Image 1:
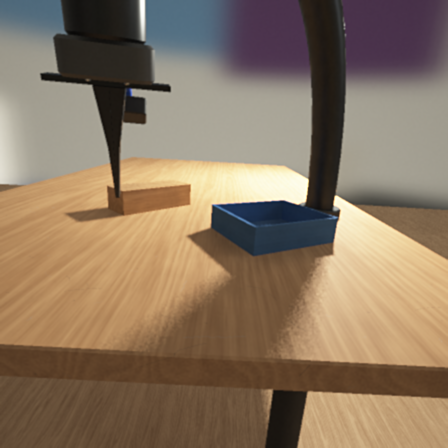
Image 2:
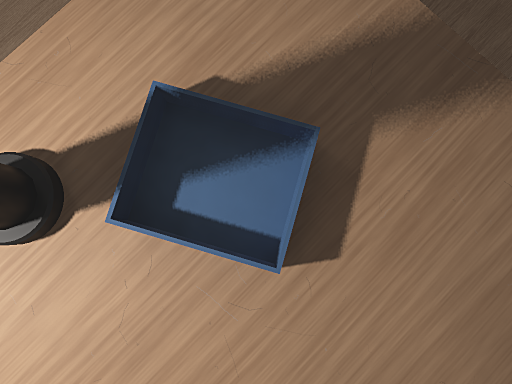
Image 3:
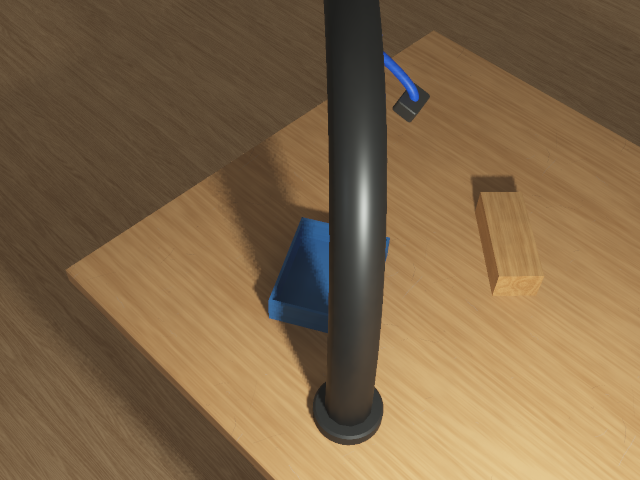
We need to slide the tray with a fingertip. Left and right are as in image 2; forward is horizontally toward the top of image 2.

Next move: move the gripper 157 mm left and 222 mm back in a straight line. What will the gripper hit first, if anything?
Nothing
